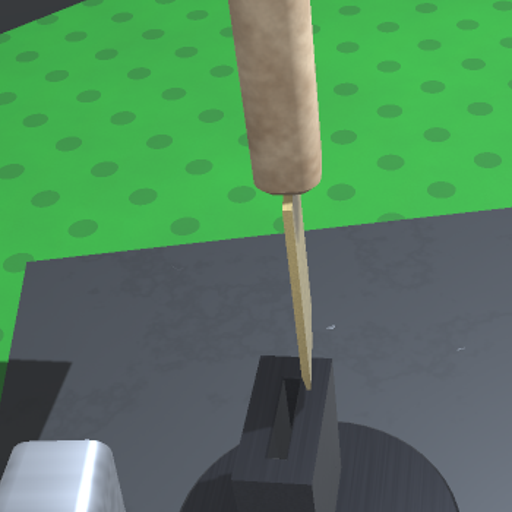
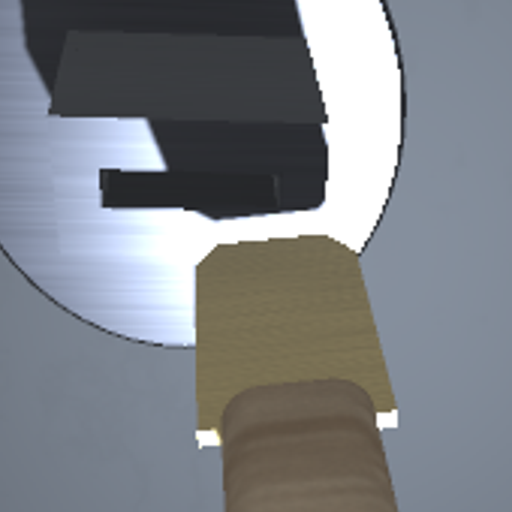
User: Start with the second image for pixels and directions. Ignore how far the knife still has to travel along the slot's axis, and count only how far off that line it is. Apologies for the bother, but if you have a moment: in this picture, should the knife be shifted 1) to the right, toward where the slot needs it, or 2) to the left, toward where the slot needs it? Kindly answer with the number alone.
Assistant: 2

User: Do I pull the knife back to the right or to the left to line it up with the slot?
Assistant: left

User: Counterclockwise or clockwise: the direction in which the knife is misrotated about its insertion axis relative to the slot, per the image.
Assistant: counterclockwise

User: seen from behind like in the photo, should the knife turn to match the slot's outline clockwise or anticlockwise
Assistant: clockwise

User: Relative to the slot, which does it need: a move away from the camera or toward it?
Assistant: toward
